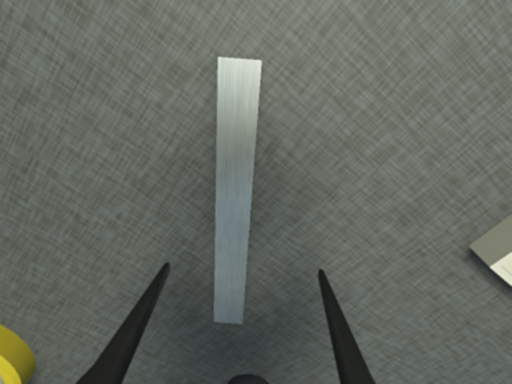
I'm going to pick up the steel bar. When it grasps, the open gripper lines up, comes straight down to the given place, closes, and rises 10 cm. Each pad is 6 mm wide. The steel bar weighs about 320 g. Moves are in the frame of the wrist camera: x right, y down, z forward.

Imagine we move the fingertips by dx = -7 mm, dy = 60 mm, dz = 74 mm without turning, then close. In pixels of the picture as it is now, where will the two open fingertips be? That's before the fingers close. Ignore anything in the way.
(188, 325) and (287, 329)

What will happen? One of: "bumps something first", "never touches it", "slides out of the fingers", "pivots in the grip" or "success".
never touches it

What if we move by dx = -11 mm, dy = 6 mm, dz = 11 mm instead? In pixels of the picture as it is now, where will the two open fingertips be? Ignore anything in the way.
(153, 272) and (291, 278)

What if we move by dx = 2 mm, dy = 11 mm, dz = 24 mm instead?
(186, 275) and (313, 280)

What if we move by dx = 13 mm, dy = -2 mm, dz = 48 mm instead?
(212, 245) and (323, 249)

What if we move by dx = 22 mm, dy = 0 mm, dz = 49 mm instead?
(225, 247) and (336, 252)

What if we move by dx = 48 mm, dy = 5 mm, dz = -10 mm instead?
(271, 282) and (432, 289)

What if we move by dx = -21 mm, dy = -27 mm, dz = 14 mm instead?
(137, 208) and (271, 213)
